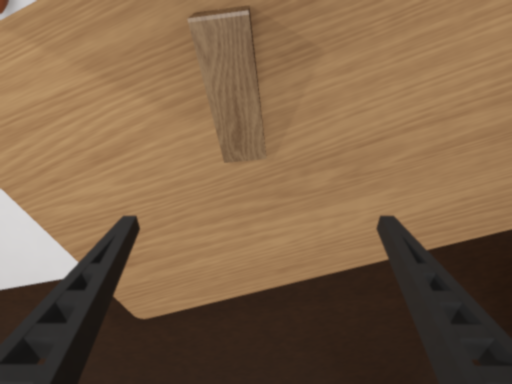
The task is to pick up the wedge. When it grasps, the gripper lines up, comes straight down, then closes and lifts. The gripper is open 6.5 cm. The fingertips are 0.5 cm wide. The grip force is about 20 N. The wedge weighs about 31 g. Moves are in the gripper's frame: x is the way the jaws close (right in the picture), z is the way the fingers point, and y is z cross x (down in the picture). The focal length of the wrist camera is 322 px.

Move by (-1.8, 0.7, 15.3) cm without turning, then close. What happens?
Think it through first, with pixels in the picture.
Open fingertips: (182, 79) and (279, 79)
Their height above the table: 0.7 cm
Way in: clear.
The fingers overlap it by 1.1 cm from their tips.
Width at the pads: 3.4 cm
Once gripped, the pads press on it about 5° from head-on.
Weight: about 31 g
Center of mass: (231, 77), 0.2 cm horizontally from the middle of where it's gripped
The pads can hold that.
Answer: It's held firmly, and lifts cleanly.

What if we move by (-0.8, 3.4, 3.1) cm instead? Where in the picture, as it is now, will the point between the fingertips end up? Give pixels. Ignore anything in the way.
(239, 234)

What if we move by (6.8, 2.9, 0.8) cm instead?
(456, 271)

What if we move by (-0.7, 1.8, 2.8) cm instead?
(238, 210)

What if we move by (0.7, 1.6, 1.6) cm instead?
(280, 226)
